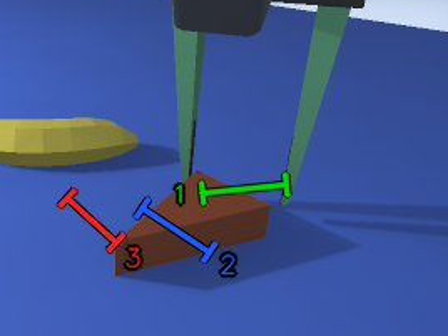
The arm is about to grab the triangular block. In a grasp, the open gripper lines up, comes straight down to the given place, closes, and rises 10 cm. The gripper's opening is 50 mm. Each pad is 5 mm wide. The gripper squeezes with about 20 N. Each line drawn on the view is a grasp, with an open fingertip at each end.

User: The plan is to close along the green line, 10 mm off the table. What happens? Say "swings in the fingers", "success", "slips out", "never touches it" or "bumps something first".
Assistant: bumps something first
